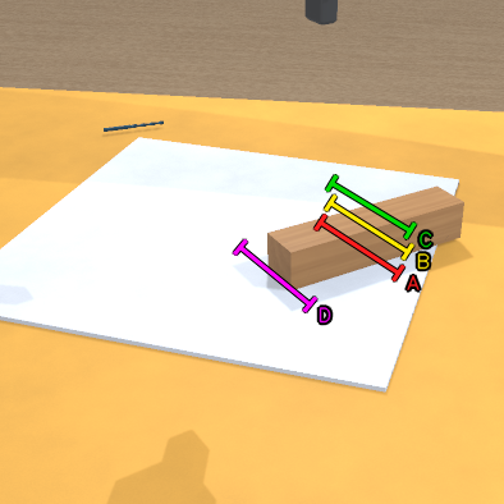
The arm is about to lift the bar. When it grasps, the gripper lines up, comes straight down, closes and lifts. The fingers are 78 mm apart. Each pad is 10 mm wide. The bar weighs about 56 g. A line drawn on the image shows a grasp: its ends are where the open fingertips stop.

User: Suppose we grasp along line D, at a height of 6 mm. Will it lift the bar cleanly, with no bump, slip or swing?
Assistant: Yes.
